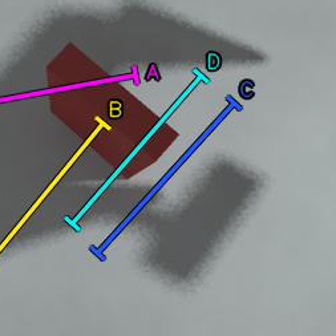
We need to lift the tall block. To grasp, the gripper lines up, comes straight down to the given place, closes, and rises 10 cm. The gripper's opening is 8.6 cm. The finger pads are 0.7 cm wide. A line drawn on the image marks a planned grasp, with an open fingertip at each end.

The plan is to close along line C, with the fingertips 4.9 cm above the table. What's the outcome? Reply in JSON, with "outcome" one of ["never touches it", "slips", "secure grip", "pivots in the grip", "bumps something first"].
{"outcome": "never touches it"}
